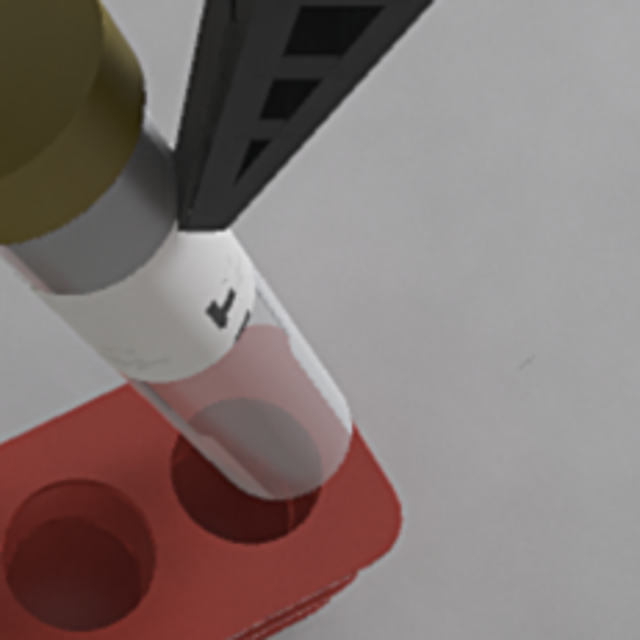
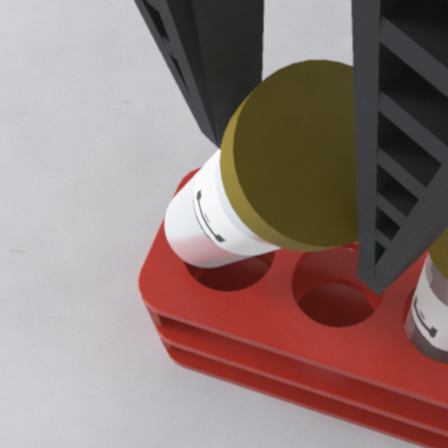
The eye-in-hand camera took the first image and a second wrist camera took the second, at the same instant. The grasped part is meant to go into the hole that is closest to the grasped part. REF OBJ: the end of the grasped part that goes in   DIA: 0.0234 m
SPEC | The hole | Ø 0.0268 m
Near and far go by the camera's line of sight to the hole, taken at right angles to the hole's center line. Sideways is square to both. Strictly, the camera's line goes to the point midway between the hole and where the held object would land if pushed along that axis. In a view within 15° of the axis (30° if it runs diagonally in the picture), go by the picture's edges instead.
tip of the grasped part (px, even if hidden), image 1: (282,433)
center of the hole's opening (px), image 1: (246,469)
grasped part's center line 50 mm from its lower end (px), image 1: (185,319)
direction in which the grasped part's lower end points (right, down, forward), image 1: [0.42, 0.36, 0.83]
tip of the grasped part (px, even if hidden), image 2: (206,225)
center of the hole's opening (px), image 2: (228,248)
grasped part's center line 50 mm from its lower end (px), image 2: (242,204)
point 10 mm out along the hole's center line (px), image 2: (226,233)
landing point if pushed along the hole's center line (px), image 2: (211,244)
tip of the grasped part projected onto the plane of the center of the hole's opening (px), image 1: (270,454)

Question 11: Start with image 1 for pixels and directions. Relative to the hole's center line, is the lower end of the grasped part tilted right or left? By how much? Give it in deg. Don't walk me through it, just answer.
right, 23°

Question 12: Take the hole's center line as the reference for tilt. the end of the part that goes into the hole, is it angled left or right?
right

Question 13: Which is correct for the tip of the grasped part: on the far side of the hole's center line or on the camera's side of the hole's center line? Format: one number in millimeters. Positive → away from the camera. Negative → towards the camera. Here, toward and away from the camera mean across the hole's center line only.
4.8

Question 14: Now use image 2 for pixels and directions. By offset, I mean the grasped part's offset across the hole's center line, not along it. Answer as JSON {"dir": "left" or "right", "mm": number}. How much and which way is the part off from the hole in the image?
{"dir": "left", "mm": 4.8}

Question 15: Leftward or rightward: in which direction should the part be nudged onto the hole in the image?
Rightward

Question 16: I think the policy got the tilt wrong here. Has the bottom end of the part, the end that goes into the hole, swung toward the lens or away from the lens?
away

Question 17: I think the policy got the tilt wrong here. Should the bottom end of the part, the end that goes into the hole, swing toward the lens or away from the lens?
toward
